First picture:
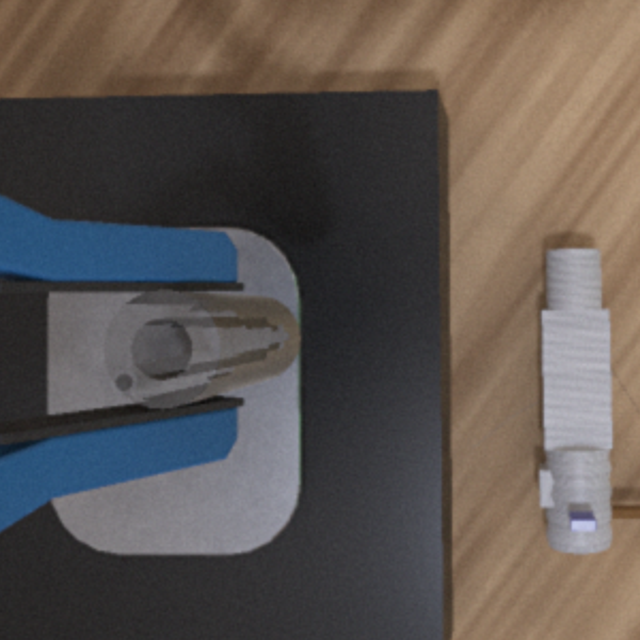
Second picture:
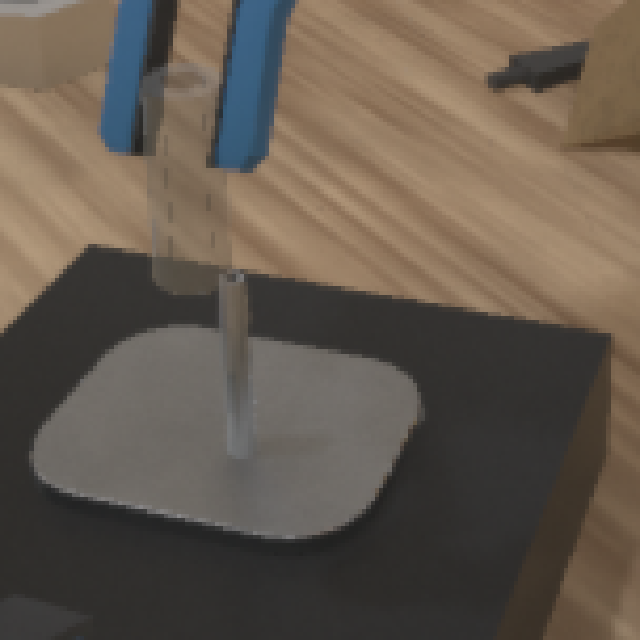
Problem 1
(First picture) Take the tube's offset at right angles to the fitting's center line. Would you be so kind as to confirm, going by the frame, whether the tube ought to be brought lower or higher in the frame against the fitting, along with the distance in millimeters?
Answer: Lower, 1.7 mm
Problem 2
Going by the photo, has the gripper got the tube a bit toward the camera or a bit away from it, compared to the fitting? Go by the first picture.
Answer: A bit toward the camera, 22.4 mm.
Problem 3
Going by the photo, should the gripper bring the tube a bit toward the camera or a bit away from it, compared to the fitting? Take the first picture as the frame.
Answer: A bit away from the camera, 22.4 mm.
